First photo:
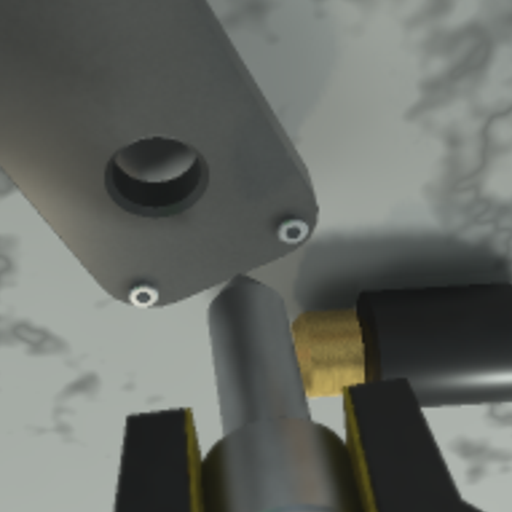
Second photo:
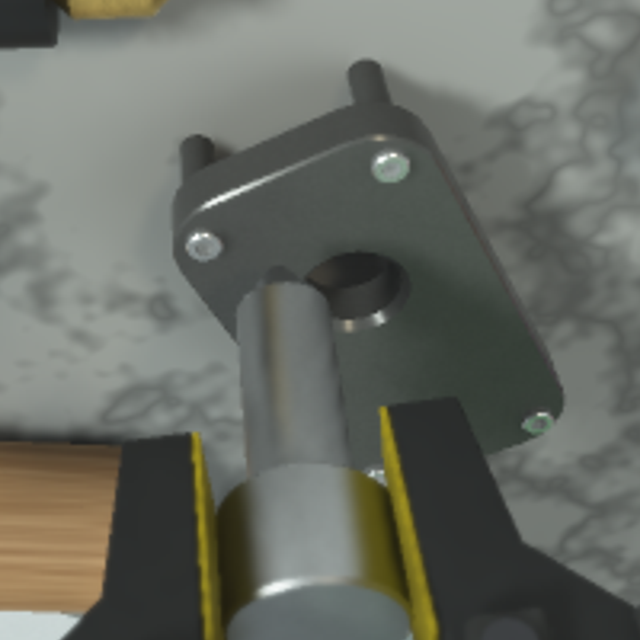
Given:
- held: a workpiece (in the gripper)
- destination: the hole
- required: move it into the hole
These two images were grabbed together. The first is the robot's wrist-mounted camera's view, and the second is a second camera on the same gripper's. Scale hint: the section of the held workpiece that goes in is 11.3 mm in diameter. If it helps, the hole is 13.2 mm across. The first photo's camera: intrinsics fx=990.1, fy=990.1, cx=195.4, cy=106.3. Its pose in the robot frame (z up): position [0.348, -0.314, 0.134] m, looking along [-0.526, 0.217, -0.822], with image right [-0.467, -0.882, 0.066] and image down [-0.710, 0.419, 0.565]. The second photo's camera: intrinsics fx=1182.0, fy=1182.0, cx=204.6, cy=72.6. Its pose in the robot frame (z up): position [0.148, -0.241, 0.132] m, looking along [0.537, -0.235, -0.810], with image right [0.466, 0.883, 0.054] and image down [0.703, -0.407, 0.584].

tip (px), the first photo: x=240, y=280
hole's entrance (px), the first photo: x=156, y=177
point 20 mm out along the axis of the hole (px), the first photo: x=162, y=273
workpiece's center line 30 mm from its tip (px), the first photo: x=270, y=446
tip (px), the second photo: x=278, y=272
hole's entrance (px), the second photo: x=354, y=292
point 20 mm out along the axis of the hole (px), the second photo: x=379, y=411
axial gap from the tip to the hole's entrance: 8.6 mm
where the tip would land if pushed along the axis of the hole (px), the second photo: x=271, y=224
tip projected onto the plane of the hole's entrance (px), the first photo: x=234, y=241

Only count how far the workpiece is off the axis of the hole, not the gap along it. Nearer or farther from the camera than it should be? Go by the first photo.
farther

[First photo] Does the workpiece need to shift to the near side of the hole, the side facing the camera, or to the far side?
near

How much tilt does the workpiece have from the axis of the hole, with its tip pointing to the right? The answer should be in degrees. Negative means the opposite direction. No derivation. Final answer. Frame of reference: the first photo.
-1

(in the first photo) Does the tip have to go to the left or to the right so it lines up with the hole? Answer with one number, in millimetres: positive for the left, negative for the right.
+10.8

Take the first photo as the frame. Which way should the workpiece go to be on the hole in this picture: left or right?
left

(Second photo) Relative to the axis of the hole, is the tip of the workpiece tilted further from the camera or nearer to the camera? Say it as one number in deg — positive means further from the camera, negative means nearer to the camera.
-2
